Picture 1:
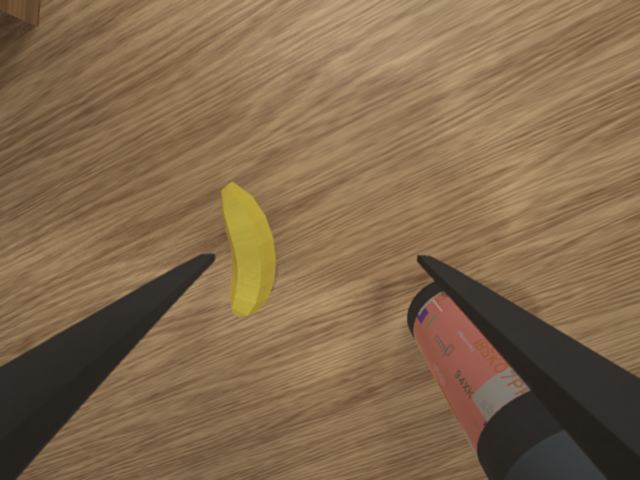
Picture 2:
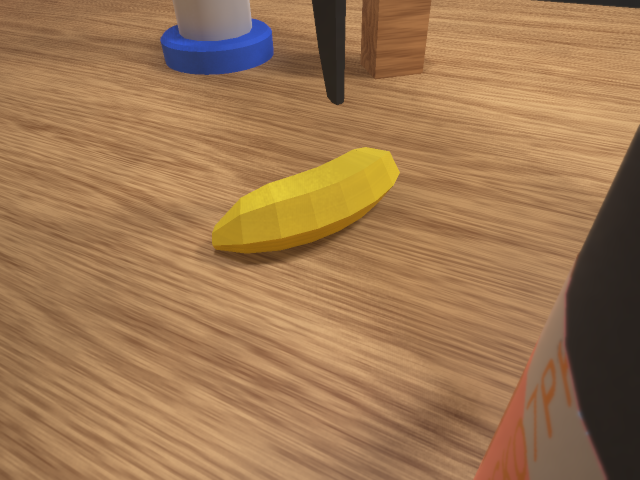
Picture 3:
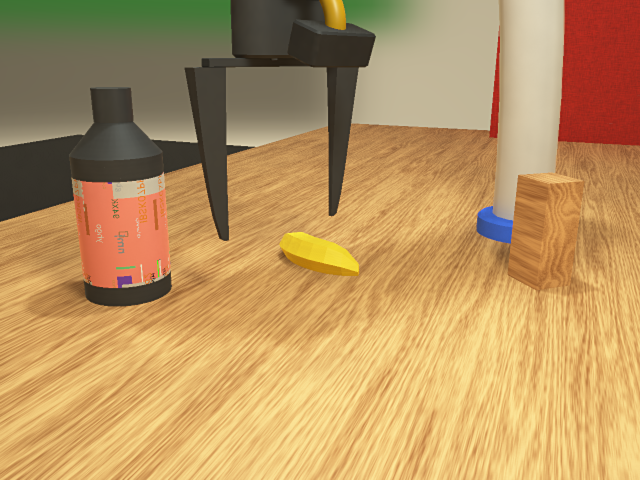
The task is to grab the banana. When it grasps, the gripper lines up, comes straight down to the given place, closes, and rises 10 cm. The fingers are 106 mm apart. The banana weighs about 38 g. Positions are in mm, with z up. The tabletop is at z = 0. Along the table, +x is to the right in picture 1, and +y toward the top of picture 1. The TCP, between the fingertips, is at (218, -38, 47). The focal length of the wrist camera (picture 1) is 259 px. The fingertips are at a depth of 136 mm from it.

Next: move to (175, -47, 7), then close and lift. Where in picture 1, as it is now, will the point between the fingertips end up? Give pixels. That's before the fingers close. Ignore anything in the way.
(254, 248)

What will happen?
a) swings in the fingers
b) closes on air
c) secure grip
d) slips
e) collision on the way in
c
